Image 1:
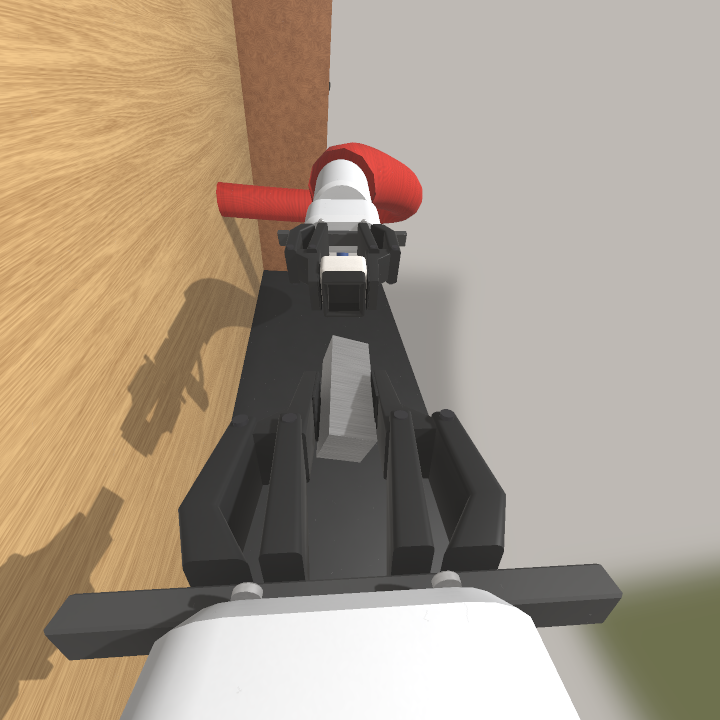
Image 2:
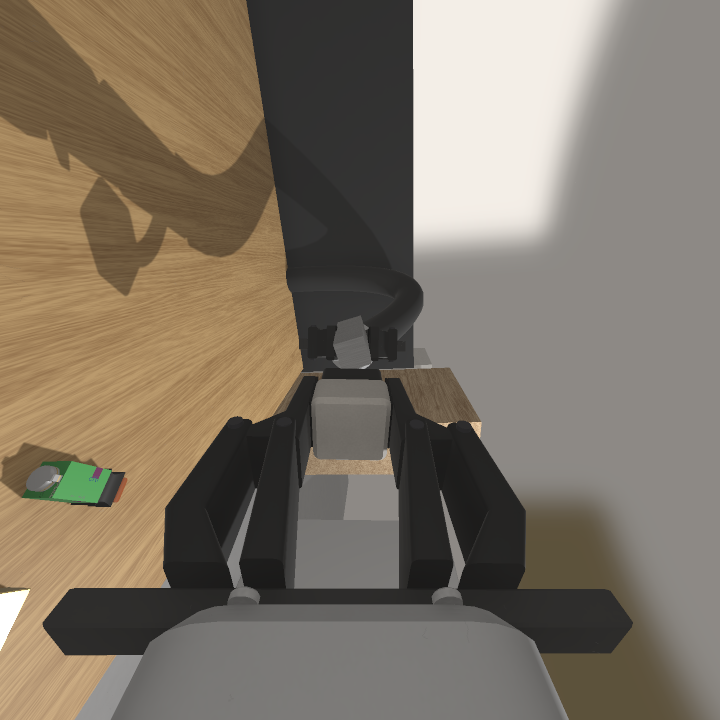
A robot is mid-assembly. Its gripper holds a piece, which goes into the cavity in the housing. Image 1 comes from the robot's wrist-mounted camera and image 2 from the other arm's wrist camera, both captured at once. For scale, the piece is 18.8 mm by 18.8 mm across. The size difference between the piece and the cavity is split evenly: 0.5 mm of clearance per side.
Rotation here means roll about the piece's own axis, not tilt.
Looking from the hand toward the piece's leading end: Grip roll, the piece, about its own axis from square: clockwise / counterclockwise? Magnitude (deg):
19 degrees clockwise

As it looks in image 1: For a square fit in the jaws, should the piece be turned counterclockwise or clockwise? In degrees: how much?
19 degrees counterclockwise

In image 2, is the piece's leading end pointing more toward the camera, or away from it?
Toward
